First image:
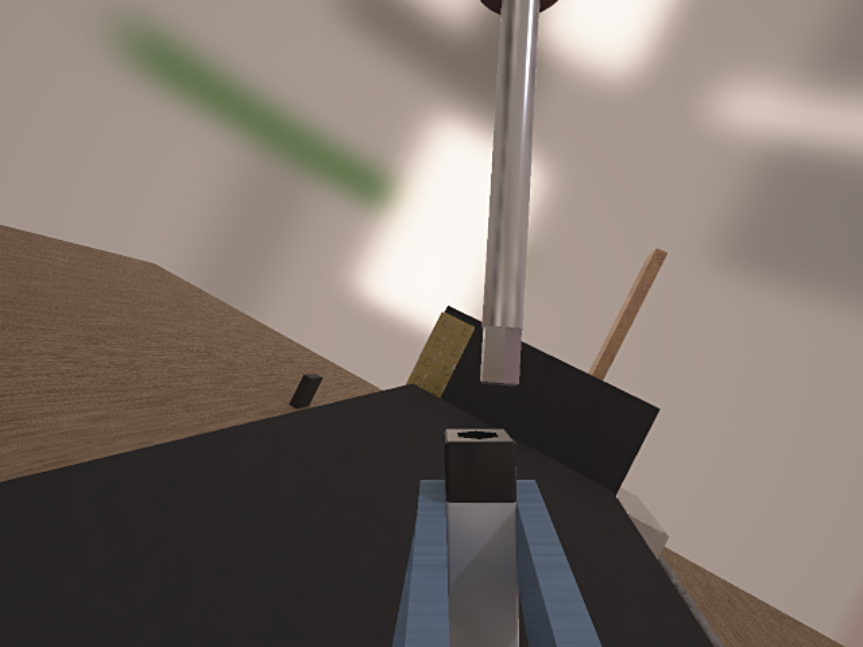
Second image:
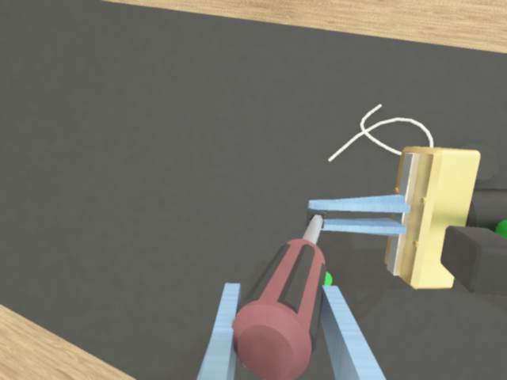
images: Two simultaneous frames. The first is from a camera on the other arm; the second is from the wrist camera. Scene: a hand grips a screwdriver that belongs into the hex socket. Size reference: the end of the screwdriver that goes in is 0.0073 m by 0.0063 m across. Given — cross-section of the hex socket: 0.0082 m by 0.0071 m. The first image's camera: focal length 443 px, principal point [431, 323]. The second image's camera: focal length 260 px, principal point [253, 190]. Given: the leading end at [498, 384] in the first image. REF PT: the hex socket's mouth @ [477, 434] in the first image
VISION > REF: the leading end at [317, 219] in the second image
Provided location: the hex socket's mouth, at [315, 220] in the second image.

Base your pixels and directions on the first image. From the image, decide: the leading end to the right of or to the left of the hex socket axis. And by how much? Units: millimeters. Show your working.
Leading end at [498, 384], hex socket at [477, 434]
Gap along the axis ≈ 9.1 mm
Pushed straight in, it lands at [499, 436]
Its miss has a component of 22.2 px to the right
Scale that way ≈ 5.68 px/mm
Offset = 22.2 / 5.68 = 3.9 mm
Final answer: Right, 3.9 mm
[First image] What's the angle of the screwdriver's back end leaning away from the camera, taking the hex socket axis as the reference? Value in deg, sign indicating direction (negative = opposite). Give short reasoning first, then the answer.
Leading end at [498, 384]
50 mm back along its center line: [514, 117]
If it were straight, that would be at [494, 111]
The difference has a component of 6.2 px further from the camera
At about 2.87 px/mm, that's 6.2 / 2.87 = 2.2 mm
Its back end leans asin(2.2 / 50) = 3° that way, so its leading end points nearer to the camera
Final answer: 3
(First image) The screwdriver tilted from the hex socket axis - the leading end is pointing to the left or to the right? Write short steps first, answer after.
Leading end at [498, 384]
50 mm back along its center line: [514, 117]
If it were straight, that would be at [494, 111]
The difference has a component of 19.9 px to the right
At about 5.46 px/mm, that's 19.9 / 5.46 = 3.6 mm
Its back end leans asin(3.6 / 50) = 4° that way, so its leading end points to the left
Final answer: Left
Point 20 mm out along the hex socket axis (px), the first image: [476, 323]
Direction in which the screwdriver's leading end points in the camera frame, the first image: [-0.07, 0.99, -0.10]
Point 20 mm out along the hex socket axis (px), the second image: [313, 229]
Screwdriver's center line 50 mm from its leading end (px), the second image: [309, 240]
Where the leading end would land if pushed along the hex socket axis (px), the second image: [318, 215]
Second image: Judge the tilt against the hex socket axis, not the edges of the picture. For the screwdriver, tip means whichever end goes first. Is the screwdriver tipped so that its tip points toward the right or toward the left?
Its tip points toward the right.
